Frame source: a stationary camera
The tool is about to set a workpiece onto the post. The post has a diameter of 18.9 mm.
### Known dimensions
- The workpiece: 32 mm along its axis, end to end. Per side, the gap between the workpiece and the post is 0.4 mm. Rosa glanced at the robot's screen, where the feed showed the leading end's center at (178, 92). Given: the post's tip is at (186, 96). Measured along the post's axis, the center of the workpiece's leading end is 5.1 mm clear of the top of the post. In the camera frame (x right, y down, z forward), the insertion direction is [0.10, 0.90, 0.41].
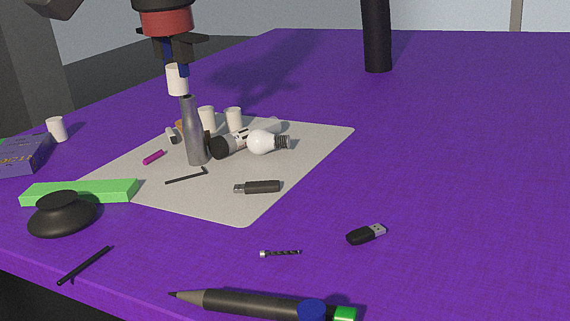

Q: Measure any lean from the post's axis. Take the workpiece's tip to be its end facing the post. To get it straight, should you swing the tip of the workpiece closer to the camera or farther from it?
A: closer
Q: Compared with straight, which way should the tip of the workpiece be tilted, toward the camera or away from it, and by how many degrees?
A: Toward the camera, 5°
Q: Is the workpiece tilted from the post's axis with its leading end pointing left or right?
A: Left
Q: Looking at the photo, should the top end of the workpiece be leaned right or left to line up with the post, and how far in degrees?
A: Left, 4°
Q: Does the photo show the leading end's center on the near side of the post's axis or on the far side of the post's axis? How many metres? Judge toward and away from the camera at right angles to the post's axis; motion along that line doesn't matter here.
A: Can't tell exactly from this view: probably between 0.002 m to the near side and 0.015 m to the far side. I'd look again from closer, or from another side.
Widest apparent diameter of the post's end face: 17 px
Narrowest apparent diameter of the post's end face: 5 px
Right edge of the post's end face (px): (195, 95)
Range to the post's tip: 62.2 cm
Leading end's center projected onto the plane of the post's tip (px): (179, 96)
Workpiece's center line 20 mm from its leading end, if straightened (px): (175, 75)
